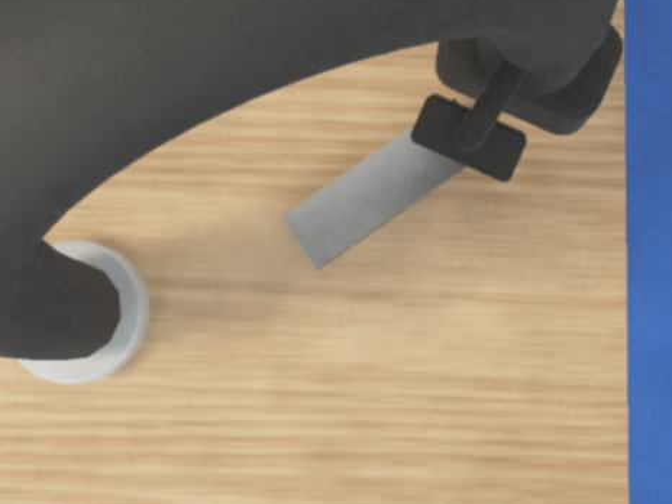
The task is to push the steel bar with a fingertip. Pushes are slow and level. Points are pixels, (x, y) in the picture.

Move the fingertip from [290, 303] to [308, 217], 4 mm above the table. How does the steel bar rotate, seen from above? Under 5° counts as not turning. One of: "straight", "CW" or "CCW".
CW
